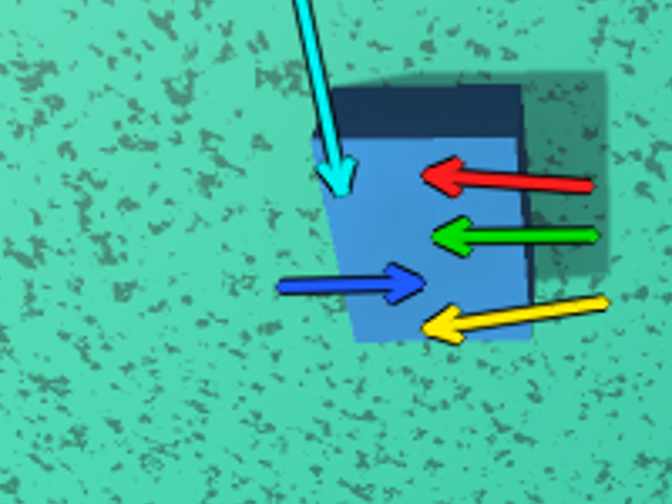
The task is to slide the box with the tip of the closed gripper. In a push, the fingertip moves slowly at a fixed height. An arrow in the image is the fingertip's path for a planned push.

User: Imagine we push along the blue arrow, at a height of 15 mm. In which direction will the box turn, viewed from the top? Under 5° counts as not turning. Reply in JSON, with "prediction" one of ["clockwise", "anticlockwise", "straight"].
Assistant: {"prediction": "anticlockwise"}

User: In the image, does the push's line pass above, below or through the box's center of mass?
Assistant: Below it

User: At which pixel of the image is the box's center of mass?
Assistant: (435, 218)

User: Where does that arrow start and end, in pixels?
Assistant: From (282, 286) to (417, 283)
